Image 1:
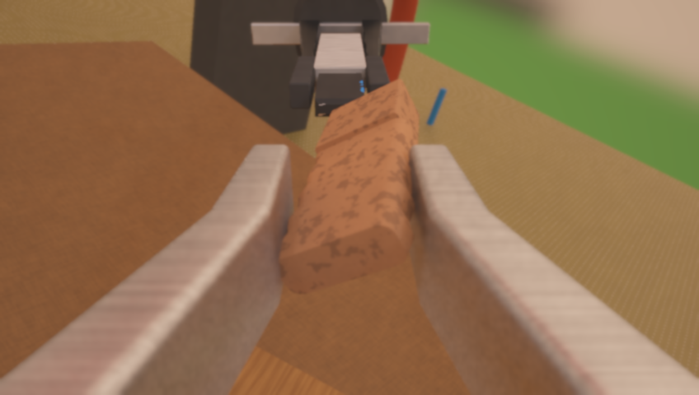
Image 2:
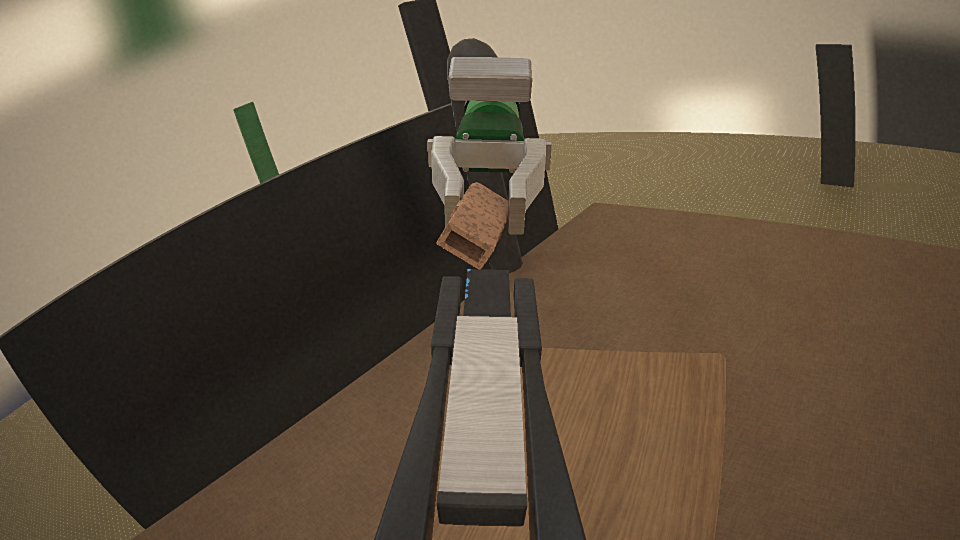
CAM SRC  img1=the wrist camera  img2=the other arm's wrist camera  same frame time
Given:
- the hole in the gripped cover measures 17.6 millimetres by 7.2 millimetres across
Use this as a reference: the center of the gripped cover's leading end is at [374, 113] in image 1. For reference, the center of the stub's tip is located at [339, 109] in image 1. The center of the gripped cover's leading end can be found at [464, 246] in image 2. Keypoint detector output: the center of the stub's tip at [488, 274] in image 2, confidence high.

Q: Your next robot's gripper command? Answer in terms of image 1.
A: Swing the gripped cover's back end 9 degrees right and 3 degrees toward the camera, pivoting on its leading end. Twist it 29 degrees clockwise, as seen from its back end. Shift the gripped cover 11 mm left and 3 mm away from the camera. Then push it straight on.
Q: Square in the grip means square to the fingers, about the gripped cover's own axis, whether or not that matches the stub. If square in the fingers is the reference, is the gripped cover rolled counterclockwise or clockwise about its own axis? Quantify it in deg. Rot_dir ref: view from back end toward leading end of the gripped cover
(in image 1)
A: counterclockwise, 29 degrees
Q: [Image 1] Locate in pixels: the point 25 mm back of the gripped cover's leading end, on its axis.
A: [364, 153]
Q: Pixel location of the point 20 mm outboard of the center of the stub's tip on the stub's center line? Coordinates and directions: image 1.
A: [339, 131]
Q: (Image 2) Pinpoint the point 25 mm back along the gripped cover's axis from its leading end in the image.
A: [475, 225]
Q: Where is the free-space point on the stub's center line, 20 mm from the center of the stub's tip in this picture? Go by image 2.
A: [488, 250]
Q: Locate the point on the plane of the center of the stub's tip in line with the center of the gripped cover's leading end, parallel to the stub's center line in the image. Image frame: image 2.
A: [462, 265]
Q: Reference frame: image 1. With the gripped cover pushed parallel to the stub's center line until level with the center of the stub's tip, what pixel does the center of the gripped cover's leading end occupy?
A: [371, 97]
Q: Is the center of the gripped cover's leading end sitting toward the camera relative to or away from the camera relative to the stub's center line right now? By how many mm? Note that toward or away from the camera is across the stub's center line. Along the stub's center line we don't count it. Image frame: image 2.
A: toward, 3 mm
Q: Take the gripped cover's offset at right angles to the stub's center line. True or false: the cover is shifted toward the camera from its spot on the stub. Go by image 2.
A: True
